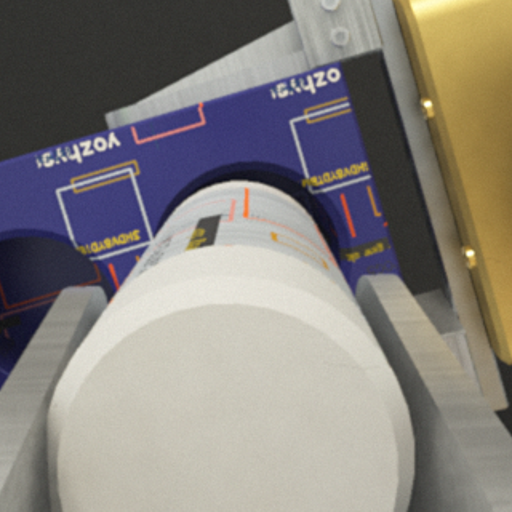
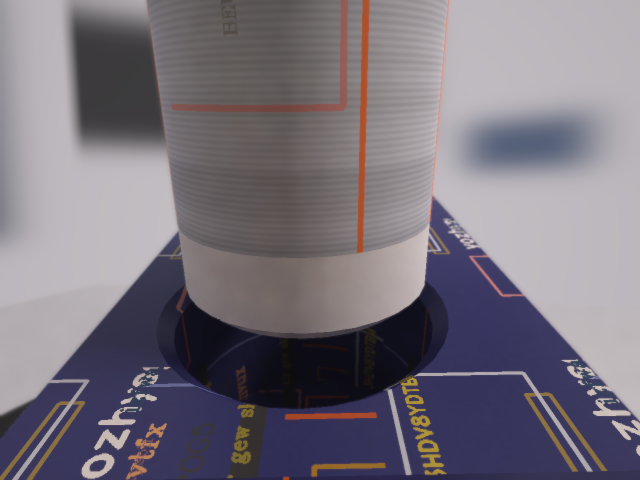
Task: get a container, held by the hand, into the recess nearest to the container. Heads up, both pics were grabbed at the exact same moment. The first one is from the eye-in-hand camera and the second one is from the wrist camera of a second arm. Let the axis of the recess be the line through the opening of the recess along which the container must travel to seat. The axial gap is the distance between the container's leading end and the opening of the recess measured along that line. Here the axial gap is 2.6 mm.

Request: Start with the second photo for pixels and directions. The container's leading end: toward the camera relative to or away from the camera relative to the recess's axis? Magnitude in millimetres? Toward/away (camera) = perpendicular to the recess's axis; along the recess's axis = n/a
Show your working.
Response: The second photo: leading end at (306, 280), recess at (303, 303)
The first photo: leading end at (240, 265), recess at (251, 261)
Let g be the gap along the axis, d the offset away from the second photo's camera, and s the offset to the right in the second photo
s ≈ 0.6 mm
In the second photo it looks 3.4 mm out along the axis: 0.86 g + 0.52 d = 3.4
In the first photo it looks -2.4 mm across the axis (right is positive): -0.99 d - 0.17 s = -2.4
Solving: g = 2.5 mm, d = 2.3 mm
=> Away, 2.3 mm

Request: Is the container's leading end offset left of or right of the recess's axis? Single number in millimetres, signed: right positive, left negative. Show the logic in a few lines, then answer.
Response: Leading end at (306, 280), recess at (303, 303)
Gap along the axis ≈ 2.6 mm
Pushed straight in, it lands at (307, 295)
Its miss has a component of 3.6 px right
Scale that way ≈ 6.49 px/mm
Offset = 3.6 / 6.49 = 0.6 mm
=> 0.6

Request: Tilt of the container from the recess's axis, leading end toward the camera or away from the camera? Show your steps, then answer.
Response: If it were straight, the container would be seen about 62° from end-on
It's seen about 64° from end-on
Its tail end leans 64 - 62 = 2° away from the camera, so its leading end points toward the camera
=> Toward
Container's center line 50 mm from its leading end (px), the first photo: (234, 362)
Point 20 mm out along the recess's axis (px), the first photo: (255, 288)
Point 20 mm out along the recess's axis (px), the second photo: (299, 173)
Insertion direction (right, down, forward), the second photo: [0.02, 0.92, 0.38]
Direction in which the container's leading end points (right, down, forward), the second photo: [0.01, 0.94, 0.35]
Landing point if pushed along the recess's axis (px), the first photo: (240, 262)

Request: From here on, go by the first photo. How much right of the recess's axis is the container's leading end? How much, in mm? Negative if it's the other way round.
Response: -2.4
